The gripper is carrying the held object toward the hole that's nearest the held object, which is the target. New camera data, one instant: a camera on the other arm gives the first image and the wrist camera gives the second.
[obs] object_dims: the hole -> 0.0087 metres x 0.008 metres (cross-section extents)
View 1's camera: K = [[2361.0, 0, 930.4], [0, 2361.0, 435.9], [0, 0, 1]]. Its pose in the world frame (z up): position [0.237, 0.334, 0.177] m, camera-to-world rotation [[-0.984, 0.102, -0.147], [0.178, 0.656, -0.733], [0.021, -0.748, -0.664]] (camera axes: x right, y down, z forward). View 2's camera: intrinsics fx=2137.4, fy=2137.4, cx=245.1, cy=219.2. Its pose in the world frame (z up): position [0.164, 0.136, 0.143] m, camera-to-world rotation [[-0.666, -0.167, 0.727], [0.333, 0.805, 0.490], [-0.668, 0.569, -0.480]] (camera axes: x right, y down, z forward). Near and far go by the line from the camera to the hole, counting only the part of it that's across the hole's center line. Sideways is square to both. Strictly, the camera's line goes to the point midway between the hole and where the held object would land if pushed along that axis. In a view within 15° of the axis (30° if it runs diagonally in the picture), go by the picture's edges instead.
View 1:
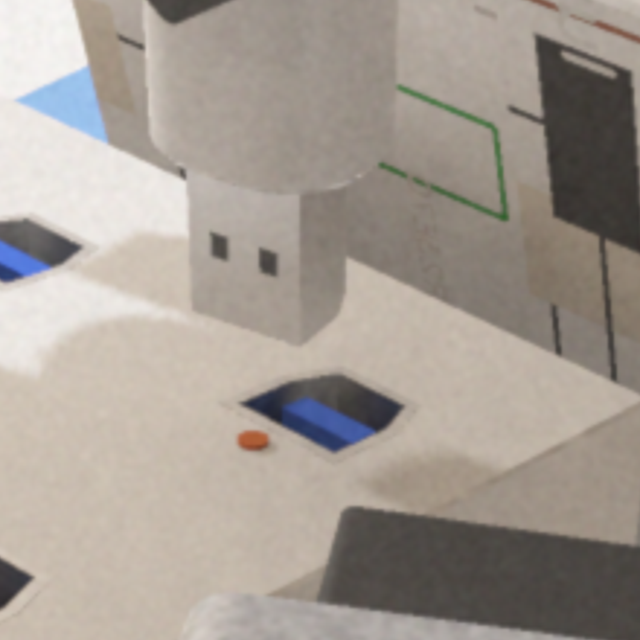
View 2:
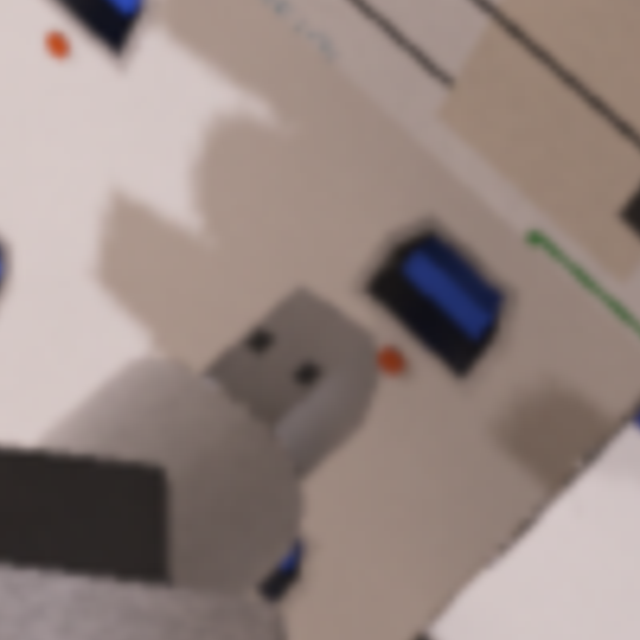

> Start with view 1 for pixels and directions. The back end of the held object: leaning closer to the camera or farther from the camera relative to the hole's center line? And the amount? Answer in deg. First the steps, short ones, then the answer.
Tip at (278, 306)
20 mm back along its center line: (273, 23)
If it were straight, that would be at (288, 14)
The difference has a component of 9.7 px closer to the camera
At about 5.84 px/mm, that's 9.7 / 5.84 = 1.7 mm
Its back end leans asin(1.7 / 20) = 5° that way, so its tip points farther from the camera
So: Closer, 5 degrees
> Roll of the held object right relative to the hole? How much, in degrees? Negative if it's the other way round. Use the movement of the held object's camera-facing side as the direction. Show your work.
Across its tip, its midline runs from (224, 289) to (332, 324)
Matched to the hole, that would run from (233, 283) to (323, 330)
So it's rolled about 13° right
So: 13
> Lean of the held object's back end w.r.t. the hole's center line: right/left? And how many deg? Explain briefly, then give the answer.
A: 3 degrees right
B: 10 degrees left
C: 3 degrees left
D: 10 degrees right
Tip at (278, 306)
20 mm back along its center line: (273, 23)
If it were straight, that would be at (288, 14)
The difference has a component of 14.7 px left
At about 17.17 px/mm, that's 14.7 / 17.17 = 0.9 mm
Its back end leans asin(0.9 / 20) = 3° that way, so its tip points right
So: C
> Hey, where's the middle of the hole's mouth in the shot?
(329, 409)
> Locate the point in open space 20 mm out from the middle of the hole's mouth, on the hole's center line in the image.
(343, 131)
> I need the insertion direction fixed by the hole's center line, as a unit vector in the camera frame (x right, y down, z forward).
[-0.16, 0.86, 0.48]
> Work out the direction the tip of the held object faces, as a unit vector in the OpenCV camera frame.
[-0.14, 0.82, 0.55]
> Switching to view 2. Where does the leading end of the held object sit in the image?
(328, 346)
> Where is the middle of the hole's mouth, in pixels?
(439, 299)
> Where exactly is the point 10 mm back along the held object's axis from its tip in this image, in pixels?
(229, 437)
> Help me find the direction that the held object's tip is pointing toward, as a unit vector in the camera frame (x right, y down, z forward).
[0.60, -0.50, 0.63]
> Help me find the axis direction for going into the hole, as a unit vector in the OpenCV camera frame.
[0.59, -0.43, 0.69]
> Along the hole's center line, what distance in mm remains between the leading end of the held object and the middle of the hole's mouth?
7.4 mm
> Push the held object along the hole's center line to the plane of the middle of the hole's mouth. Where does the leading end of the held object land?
(393, 292)
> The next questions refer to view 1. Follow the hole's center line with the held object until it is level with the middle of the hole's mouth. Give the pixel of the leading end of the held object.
(274, 405)
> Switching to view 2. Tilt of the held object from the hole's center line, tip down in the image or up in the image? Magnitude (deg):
Up, 2 degrees
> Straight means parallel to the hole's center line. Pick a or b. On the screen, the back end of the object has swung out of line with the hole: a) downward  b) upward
a
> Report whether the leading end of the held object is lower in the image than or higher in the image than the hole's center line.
Higher
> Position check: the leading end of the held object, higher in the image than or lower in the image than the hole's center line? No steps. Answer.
Higher
